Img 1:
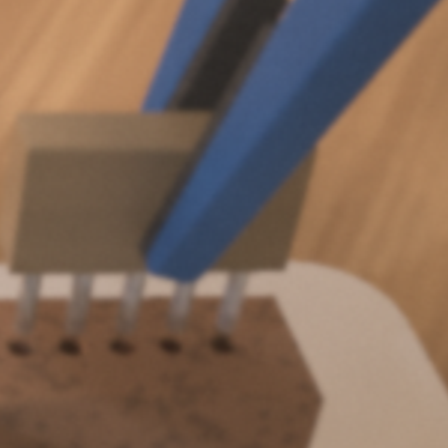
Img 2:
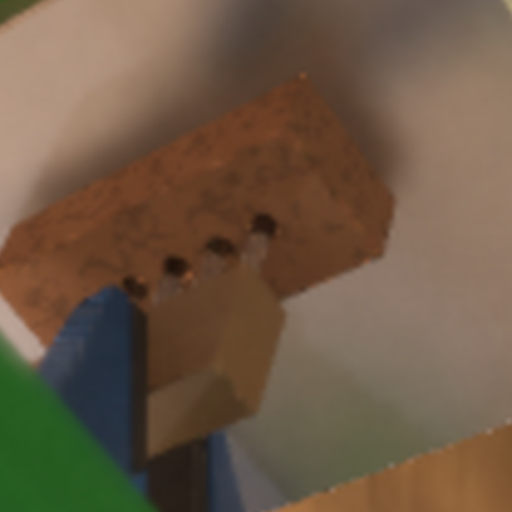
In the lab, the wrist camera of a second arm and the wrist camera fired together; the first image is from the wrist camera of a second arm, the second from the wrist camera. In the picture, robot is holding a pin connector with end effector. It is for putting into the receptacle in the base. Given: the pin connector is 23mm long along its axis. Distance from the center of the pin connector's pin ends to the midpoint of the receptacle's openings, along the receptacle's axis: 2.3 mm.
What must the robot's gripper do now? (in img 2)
It's lined up and straight, so slide it straight in.
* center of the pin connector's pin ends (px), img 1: (125, 327)
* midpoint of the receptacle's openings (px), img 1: (122, 345)
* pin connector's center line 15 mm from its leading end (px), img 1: (150, 203)
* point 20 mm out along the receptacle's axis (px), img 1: (156, 179)
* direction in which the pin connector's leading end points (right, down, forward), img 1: [-0.05, 0.81, 0.58]
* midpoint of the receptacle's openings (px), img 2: (176, 269)
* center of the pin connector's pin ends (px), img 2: (170, 283)
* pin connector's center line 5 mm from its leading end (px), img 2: (157, 314)
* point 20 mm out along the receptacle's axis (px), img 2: (124, 401)
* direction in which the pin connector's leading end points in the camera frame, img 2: [0.23, -0.56, 0.79]
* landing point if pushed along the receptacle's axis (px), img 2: (175, 269)
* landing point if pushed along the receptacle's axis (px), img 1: (121, 345)
